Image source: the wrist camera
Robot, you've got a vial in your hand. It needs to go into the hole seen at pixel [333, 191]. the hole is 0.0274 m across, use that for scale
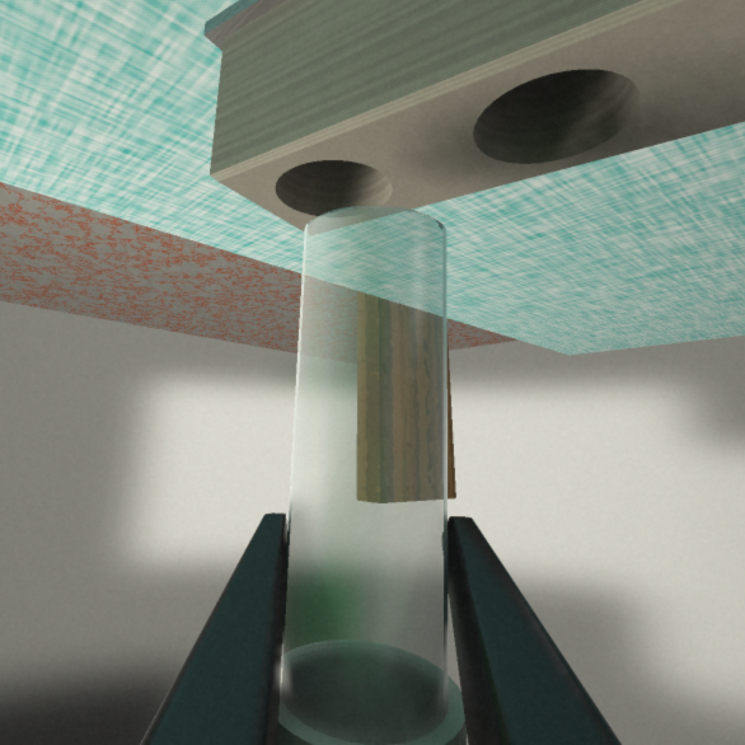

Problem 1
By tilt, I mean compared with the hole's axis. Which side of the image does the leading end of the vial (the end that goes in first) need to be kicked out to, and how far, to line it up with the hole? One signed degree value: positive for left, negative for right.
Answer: 1.6°
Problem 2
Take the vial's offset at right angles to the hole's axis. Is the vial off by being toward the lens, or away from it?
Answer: Toward the lens, 16.6 mm.
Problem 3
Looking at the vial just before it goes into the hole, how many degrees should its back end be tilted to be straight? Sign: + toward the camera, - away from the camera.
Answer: +5.6°
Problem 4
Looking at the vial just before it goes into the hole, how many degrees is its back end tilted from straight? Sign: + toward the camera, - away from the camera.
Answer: -5.6°
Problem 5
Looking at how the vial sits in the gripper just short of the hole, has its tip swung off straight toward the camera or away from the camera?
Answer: Its tip has swung 5.6° toward the camera.
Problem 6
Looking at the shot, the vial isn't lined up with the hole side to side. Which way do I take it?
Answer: Left
